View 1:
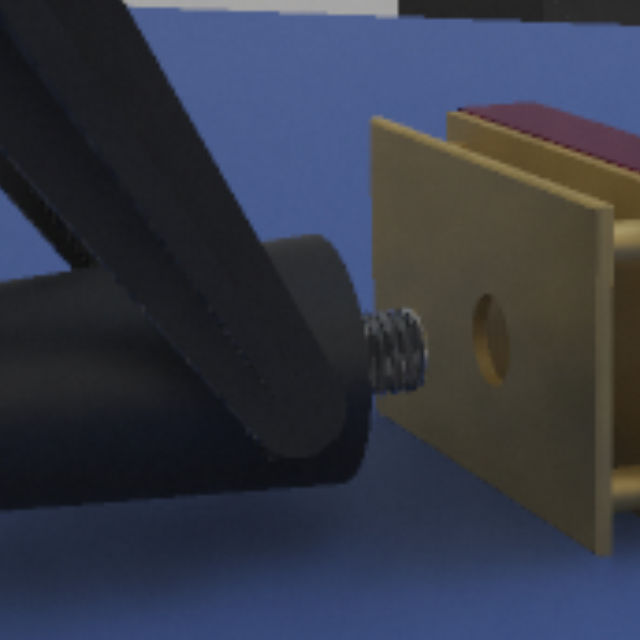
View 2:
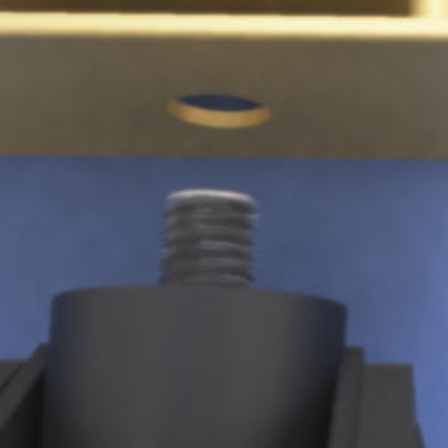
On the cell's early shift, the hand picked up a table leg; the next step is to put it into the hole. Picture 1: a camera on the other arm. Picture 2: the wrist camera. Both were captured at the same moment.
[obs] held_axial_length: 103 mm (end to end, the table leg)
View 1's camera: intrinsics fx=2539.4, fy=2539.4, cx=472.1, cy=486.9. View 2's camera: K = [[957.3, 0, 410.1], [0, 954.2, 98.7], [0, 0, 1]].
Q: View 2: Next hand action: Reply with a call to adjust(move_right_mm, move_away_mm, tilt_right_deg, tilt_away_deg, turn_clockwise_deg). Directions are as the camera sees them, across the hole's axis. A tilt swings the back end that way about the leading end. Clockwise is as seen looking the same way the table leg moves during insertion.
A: adjust(0.0, 0.0, 0, 0, 0)
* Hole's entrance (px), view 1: (490, 340)
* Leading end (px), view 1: (413, 349)
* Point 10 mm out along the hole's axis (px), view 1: (412, 349)
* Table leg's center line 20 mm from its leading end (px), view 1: (250, 368)
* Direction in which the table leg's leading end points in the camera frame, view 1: [0.92, -0.13, 0.38]
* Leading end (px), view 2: (212, 200)
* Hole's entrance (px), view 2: (219, 111)
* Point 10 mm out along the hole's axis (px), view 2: (212, 202)
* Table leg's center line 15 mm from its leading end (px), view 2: (200, 348)
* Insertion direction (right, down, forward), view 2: [0.01, -0.94, 0.34]
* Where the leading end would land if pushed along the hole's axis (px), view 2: (219, 111)
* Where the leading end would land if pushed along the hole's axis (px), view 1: (490, 340)
